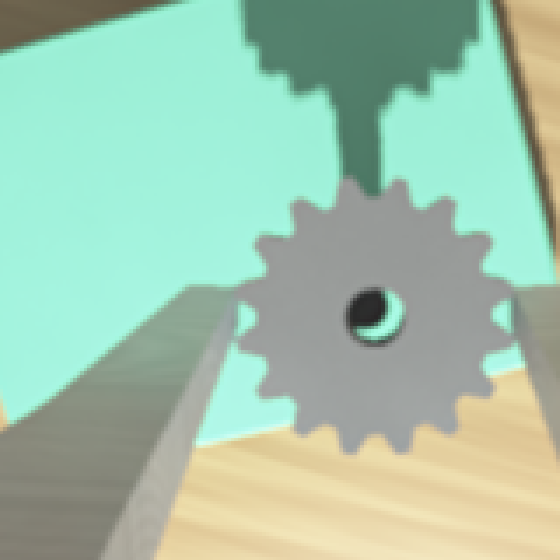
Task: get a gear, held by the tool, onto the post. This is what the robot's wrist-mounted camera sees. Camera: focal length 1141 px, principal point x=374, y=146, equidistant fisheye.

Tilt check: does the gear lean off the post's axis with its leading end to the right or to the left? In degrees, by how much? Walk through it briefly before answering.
Leading end at x=374, y=309
10 mm back along its center line: x=374, y=315
If it were straight, that would be at x=374, y=328
The difference has a component of 0.1 px to the right
At about 7.37 px/mm, that's 0.1 / 7.37 = 0.0 mm
Its rear end leans asin(0.0 / 10) = 0° that way
=> 0°
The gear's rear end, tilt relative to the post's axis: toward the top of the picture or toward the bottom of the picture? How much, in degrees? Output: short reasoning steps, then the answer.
Leading end at x=374, y=309
10 mm back along its center line: x=374, y=315
If it were straight, that would be at x=374, y=328
The difference has a component of 12.5 px toward the top of the picture
At about 7.09 px/mm, that's 12.5 / 7.09 = 1.8 mm
Its rear end leans asin(1.8 / 10) = 10° that way, so its leading end points toward the bottom of the picture
=> Up, 10°
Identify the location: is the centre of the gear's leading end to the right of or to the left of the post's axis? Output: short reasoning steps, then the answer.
Leading end at x=374, y=309, post at x=365, y=306
Gap along the axis ≈ 3.5 mm
Pushed straight on, it lands at x=374, y=303
Its miss has a component of 9.1 px to the right
Scale that way ≈ 6.78 px/mm
Offset = 9.1 / 6.78 = 1.3 mm
=> Right
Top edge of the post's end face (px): x=365, y=282
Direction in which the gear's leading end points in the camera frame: [0.00, 0.07, 1.00]
